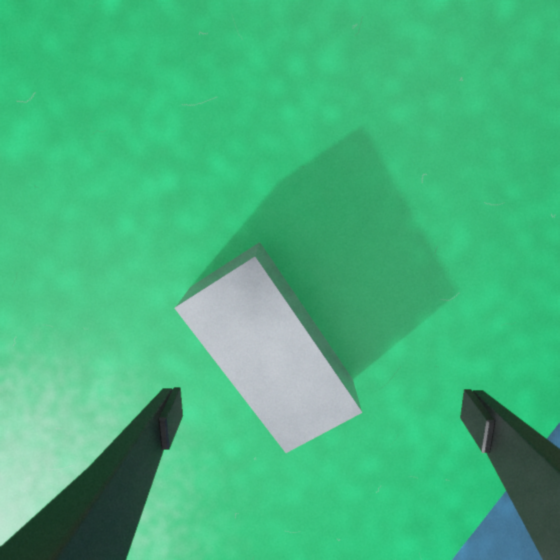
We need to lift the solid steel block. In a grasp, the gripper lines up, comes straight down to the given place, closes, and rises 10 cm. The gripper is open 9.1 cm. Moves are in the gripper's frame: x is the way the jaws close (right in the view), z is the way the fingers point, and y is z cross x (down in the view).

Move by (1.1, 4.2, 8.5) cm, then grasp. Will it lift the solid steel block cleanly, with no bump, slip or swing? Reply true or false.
false

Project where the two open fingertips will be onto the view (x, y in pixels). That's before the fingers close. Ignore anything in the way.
(245, 380) and (411, 381)

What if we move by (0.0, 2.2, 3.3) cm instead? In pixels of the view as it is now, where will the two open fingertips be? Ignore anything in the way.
(205, 402) and (424, 403)

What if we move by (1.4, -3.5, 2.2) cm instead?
(228, 280) and (487, 280)

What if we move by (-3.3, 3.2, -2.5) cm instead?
(57, 543) and (366, 548)

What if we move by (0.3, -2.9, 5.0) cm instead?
(214, 274) and (430, 274)

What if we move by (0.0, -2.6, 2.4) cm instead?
(193, 301) and (444, 301)

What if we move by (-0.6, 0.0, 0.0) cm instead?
(164, 401) and (442, 403)

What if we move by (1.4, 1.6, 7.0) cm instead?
(246, 350) and (430, 350)

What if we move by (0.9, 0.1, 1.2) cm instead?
(215, 384) and (472, 386)
